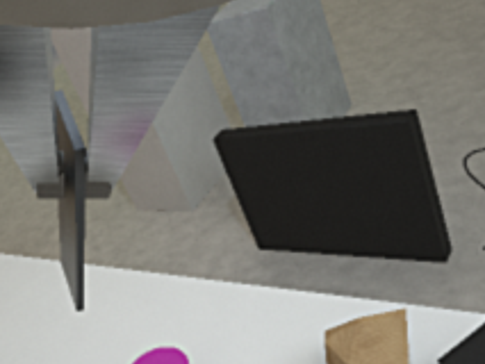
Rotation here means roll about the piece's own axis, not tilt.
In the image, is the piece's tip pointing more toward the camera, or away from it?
Away

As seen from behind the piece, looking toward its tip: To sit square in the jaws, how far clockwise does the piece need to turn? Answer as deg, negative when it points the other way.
16
